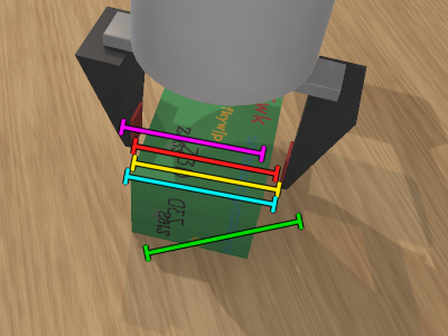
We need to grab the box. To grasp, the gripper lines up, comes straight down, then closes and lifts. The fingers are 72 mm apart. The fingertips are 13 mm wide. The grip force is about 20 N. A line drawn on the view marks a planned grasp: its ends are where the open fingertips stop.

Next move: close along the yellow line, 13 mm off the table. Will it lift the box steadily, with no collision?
Yes.
